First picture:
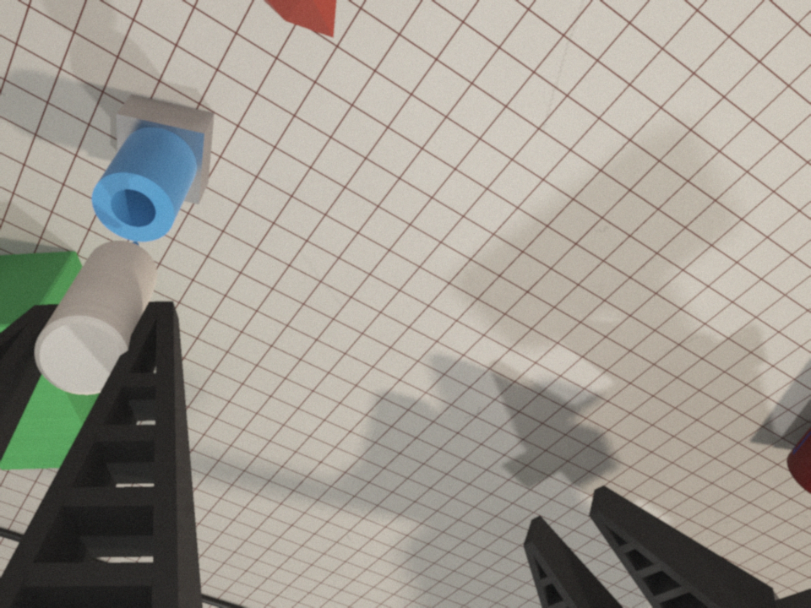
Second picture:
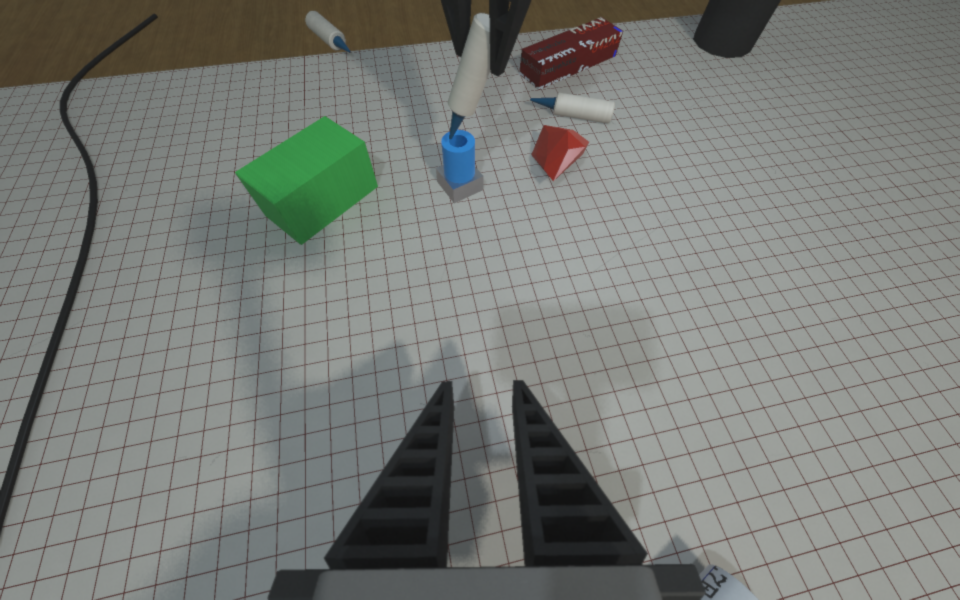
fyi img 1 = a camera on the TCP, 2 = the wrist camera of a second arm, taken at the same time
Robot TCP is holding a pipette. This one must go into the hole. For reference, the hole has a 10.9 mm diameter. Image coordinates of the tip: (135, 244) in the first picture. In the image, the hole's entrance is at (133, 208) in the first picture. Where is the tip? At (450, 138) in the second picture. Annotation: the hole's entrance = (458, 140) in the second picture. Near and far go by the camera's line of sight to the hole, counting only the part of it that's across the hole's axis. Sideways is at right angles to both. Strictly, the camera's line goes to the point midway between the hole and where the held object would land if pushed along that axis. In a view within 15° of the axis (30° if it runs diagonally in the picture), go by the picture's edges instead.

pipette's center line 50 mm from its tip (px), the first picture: (95, 329)
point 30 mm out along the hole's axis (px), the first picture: (91, 283)
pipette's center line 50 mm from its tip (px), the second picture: (481, 49)
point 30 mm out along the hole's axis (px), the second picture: (456, 92)
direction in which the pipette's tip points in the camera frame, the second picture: [-0.35, 0.51, 0.79]
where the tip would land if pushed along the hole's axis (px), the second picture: (450, 147)
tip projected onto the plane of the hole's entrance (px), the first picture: (142, 231)

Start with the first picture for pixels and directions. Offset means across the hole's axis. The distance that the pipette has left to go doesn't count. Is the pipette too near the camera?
No

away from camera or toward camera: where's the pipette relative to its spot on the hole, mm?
away from camera, 5 mm

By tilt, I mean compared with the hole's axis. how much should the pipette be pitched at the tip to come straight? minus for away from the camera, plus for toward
+20°

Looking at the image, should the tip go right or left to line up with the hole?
left

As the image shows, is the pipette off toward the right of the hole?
Yes

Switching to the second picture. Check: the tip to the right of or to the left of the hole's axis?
left

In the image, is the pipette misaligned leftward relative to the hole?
Yes
